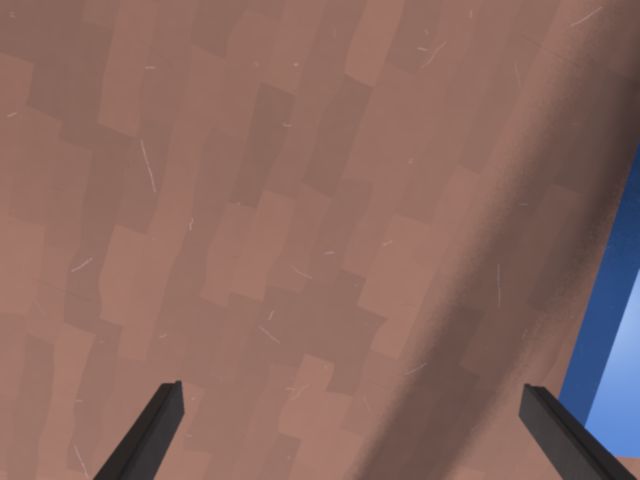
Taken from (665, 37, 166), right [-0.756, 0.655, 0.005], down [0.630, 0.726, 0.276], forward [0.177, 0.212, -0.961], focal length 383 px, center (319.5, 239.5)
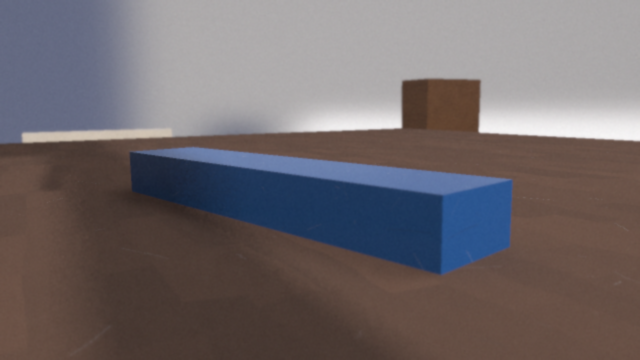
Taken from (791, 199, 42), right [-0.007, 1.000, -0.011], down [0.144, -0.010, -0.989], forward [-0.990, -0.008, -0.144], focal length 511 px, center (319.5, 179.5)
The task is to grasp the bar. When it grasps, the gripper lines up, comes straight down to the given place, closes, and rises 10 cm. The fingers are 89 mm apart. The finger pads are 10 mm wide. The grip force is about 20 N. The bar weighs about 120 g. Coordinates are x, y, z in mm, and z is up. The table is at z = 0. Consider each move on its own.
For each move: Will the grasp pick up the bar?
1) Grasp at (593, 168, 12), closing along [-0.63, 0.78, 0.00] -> Yes
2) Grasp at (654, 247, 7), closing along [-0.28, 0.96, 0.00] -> No
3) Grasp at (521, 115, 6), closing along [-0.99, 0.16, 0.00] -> No
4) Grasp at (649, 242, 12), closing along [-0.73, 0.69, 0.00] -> Yes
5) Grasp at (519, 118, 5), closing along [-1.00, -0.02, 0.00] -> No
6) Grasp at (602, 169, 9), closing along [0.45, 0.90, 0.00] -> No
